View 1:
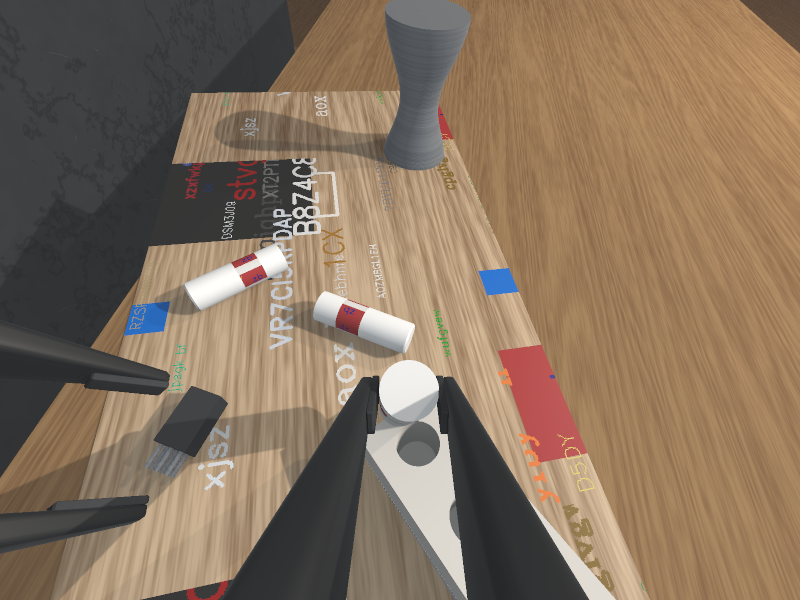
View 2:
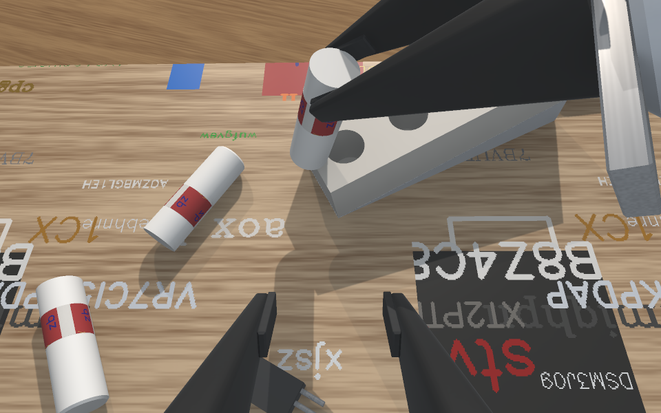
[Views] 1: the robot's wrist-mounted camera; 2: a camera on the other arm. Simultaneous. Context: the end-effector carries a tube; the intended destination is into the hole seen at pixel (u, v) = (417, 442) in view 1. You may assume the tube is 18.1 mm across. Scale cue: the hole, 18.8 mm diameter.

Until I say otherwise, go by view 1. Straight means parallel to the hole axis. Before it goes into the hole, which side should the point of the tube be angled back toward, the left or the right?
It should be angled back toward the right.
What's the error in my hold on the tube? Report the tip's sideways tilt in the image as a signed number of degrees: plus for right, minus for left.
-4°
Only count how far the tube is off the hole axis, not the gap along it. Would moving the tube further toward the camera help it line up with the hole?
Yes
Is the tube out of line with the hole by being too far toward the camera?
No
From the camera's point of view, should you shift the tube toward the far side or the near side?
The near side
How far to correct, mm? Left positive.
-7.7 mm
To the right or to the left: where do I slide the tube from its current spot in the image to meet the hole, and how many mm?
To the right, 7.7 mm
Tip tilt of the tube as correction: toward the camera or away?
As correction, the tip should be tilted 20° toward the camera.
